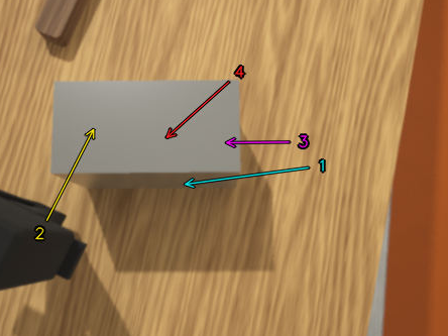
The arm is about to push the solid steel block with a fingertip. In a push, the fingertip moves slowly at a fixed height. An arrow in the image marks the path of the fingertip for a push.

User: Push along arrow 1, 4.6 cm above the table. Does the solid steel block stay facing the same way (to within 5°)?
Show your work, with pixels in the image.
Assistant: The push goes from (308, 167) to (185, 184).
In the image, it goes mostly left.
The center of mass is at (155, 140).
The push's line passes below the center of mass.
Pushing left, below the center of mass, turns it clockwise.
Answer: No.
